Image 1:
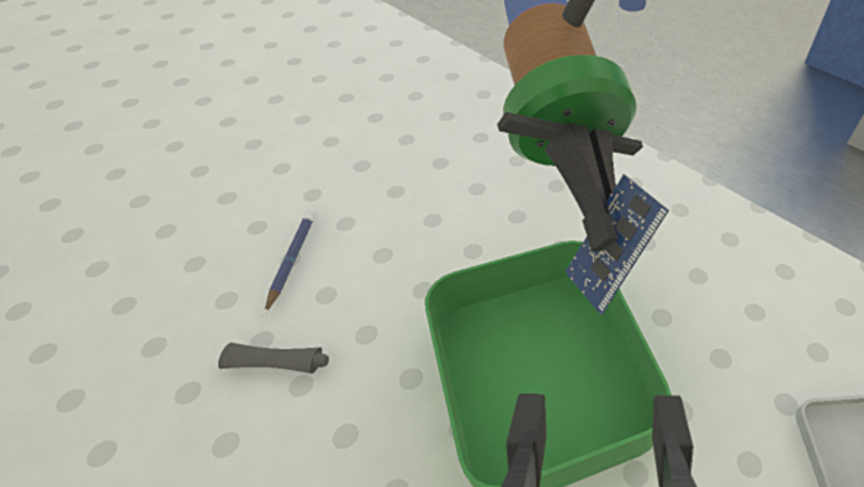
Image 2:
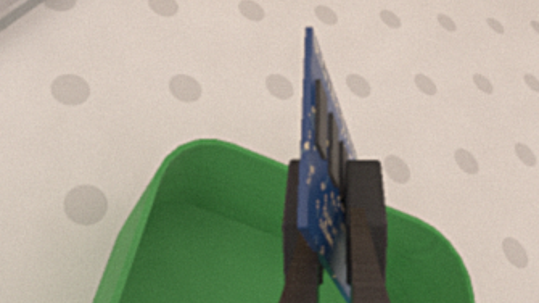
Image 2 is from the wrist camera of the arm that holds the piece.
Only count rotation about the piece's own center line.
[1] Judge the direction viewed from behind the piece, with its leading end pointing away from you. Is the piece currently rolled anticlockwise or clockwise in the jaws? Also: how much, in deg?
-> anticlockwise, 9.8°
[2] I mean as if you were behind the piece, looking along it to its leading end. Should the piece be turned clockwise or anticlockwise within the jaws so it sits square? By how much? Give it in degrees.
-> clockwise, 9.8°
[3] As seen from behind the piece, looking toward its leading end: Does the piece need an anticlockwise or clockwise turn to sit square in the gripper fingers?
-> clockwise
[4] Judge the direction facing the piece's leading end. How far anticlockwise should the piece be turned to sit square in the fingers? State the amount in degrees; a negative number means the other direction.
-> 9.8
